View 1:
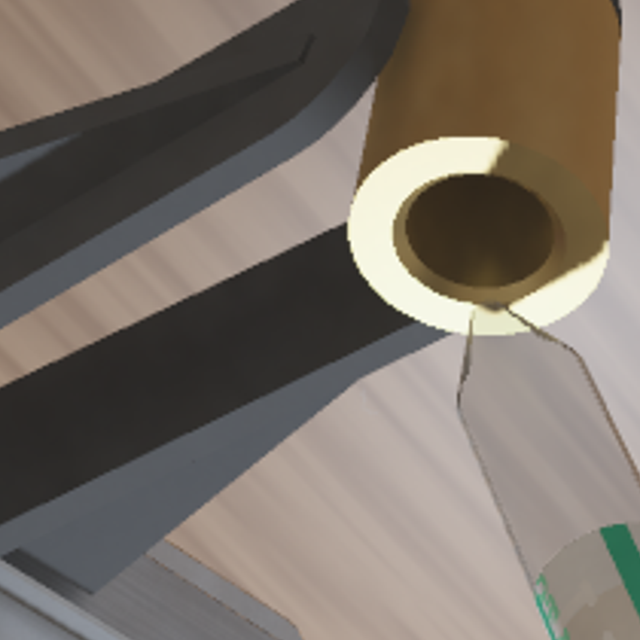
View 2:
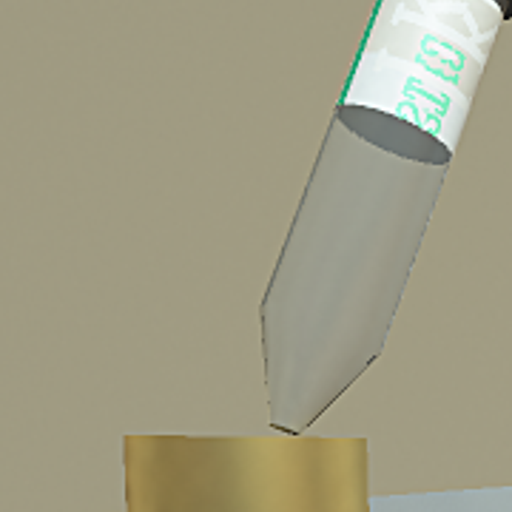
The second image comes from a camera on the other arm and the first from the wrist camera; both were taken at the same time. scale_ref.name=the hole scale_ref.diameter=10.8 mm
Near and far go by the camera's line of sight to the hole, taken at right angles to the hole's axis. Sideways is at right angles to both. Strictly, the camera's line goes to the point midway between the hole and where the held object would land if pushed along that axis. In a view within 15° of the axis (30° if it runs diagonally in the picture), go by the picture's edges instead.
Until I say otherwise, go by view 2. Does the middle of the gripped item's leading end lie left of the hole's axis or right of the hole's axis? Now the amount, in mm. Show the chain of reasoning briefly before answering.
Tip at (284, 429), hole at (248, 437)
Gap along the axis ≈ 0.6 mm
Pushed straight in, it lands at (284, 437)
Its miss has a component of 36.1 px right
Scale that way ≈ 13.21 px/mm
Offset = 36.1 / 13.21 = 2.7 mm
Answer: Right, 2.7 mm
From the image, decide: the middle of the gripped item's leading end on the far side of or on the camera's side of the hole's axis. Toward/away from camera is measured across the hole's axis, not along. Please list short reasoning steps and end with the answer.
View 2: tip at (284, 429), hole at (248, 437)
View 1: tip at (486, 312), hole at (479, 240)
Let g be the gap along the axis, d the offset away from view 2's camera, and s the offset to the right in view 2
s ≈ 2.7 mm
In view 2 it looks 0.6 mm out along the axis: 1.0 g - 0.01 d = 0.6
In view 1 it looks 5.2 mm out along the axis: 0.65 g - 0.74 d + 0.18 s = 5.2
Solving: g = 0.5 mm, d = -5.9 mm
Answer: Camera's side
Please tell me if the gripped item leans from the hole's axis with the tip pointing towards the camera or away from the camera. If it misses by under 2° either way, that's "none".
Towards
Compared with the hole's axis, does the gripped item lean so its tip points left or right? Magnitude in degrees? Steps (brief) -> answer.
Tip at (284, 429)
30 mm back along its center line: (406, 102)
If it were straight, that would be at (272, 55)
The difference has a component of 134.9 px right
At about 13.11 px/mm, that's 134.9 / 13.11 = 10.3 mm
Its rear end leans asin(10.3 / 30) = 20° that way, so its tip points left
Answer: Left, 20°
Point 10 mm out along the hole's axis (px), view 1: (466, 334)
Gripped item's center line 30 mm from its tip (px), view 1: (622, 610)
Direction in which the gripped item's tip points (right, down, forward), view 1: [-0.37, -0.66, 0.66]
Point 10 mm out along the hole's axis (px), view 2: (244, 317)
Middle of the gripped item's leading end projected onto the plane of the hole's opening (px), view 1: (487, 307)
